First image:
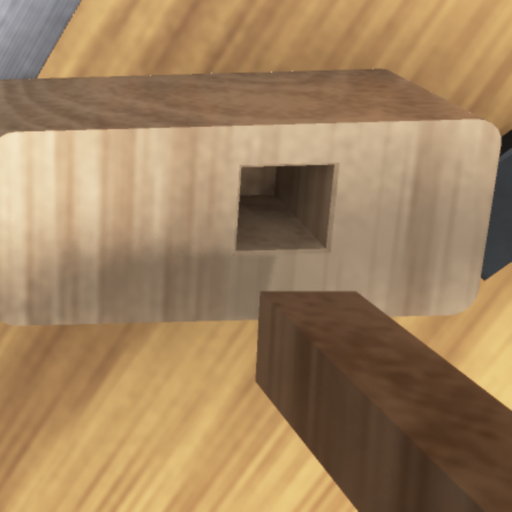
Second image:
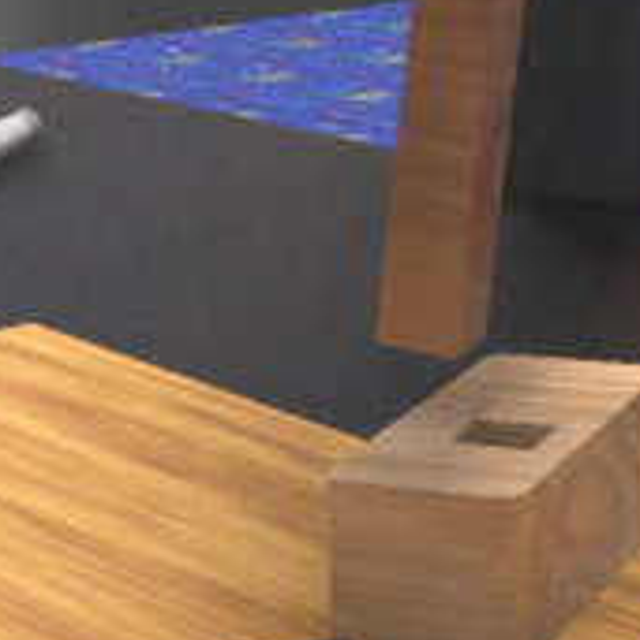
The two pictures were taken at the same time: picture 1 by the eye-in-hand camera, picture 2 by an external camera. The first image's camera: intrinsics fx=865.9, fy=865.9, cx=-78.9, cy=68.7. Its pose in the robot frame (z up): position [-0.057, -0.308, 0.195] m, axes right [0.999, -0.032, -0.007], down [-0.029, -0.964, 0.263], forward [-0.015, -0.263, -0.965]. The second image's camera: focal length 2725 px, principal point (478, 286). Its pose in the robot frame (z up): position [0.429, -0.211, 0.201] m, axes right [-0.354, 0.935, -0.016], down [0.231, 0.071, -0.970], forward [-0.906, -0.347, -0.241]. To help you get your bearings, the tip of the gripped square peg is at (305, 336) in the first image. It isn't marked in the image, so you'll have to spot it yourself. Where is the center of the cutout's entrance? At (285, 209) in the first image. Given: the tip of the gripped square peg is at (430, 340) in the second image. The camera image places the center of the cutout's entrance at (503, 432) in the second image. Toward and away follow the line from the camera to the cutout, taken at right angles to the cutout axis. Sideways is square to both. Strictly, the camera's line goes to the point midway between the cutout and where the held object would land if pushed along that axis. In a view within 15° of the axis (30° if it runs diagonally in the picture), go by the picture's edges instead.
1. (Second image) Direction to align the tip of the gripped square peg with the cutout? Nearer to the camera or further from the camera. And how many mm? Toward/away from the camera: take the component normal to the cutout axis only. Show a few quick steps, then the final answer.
The second image: leading end at (430, 340), cutout at (503, 432)
The first image: leading end at (305, 336), cutout at (285, 209)
Let g be the gap along the axis, d the offset away from the second image's camera, and s the offset to the right in the second image
s ≈ -12.5 mm
In the second image it looks 16.6 mm out along the axis: 0.96 g + 0.29 d = 16.6
In the first image it looks -11.1 mm across the axis (right is positive): -0.93 d + 0.37 s = -11.1
Solving: g = 15.2 mm, d = 7.0 mm
Answer: 7.0 mm nearer
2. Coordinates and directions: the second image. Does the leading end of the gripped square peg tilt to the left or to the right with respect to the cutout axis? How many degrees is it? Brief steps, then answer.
Leading end at (430, 340)
50 mm back along its center line: (461, 66)
If it were straight, that would be at (424, 61)
The difference has a component of 36.6 px to the right
At about 5.83 px/mm, that's 36.6 / 5.83 = 6.3 mm
Its back end leans asin(6.3 / 50) = 7° that way, so its leading end points to the left
Answer: 7° left
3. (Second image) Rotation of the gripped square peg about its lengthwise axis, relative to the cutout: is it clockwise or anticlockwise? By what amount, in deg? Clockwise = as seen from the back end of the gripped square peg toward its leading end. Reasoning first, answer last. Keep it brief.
Across its leading end, its midline runs from (392, 331) to (468, 349)
Matched to the cutout, that would run from (392, 331) to (469, 349)
So it's rolled about 2° clockwise
Answer: 2° clockwise
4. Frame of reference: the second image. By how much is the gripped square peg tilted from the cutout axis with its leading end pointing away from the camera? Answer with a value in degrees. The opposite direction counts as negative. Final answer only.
4
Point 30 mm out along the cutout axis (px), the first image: (375, 304)
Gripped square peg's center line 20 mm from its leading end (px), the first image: (372, 402)
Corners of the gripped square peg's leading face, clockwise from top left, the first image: (259, 290), (355, 290), (349, 381), (255, 381)
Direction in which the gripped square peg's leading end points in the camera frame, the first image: [0.00, -0.13, 0.99]
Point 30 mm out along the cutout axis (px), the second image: (500, 267)
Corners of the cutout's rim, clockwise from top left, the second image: (446, 441), (478, 417), (558, 424), (529, 449)
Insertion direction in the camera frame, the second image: [0.02, 0.97, 0.24]
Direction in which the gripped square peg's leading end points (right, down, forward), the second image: [-0.11, 0.95, 0.30]
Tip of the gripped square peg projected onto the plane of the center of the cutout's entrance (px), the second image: (432, 422)
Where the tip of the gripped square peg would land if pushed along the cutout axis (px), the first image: (267, 286)
